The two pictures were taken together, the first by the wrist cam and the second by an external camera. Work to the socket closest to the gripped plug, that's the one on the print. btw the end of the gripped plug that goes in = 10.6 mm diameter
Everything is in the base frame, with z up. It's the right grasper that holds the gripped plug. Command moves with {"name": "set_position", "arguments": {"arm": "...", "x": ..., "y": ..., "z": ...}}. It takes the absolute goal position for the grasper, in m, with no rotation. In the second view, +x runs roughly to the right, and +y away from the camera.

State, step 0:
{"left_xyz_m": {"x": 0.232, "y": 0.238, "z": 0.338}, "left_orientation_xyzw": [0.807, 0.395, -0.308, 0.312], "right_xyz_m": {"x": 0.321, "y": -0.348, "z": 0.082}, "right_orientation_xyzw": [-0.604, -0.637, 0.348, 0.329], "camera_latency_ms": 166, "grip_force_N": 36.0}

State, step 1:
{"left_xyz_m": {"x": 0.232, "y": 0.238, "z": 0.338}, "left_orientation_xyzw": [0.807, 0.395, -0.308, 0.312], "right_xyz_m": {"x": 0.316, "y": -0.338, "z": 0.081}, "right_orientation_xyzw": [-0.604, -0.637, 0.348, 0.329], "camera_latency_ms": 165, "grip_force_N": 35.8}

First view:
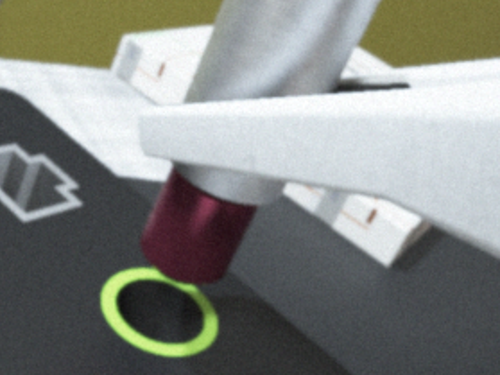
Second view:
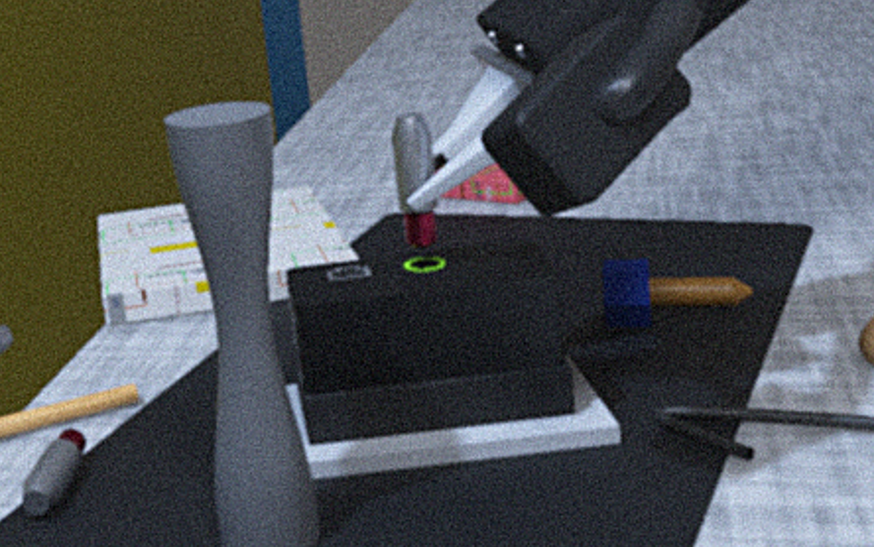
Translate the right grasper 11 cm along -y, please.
{"name": "set_position", "arguments": {"arm": "right", "x": 0.316, "y": -0.448, "z": 0.081}}
